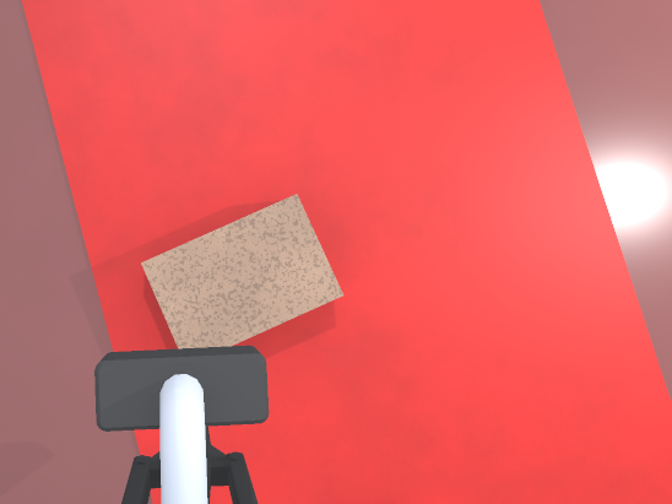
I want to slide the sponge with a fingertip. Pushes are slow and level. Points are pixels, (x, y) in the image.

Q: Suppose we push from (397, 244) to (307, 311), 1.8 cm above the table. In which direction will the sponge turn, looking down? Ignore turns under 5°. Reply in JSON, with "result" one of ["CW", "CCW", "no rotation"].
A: {"result": "CW"}

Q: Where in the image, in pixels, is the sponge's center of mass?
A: (240, 278)

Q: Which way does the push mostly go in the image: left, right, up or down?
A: left
